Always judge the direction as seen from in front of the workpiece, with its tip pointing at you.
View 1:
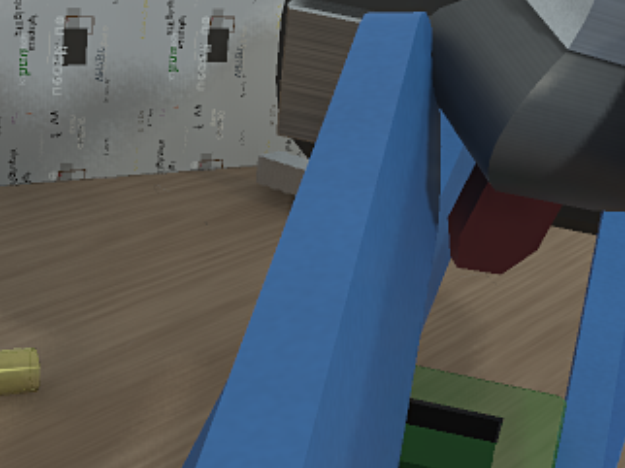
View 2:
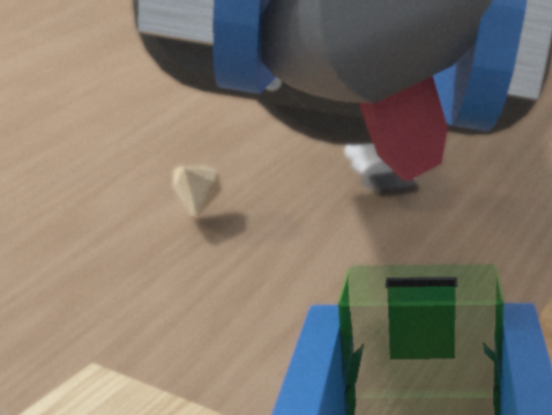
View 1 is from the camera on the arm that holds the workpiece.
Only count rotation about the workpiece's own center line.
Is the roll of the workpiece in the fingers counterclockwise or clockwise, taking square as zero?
clockwise
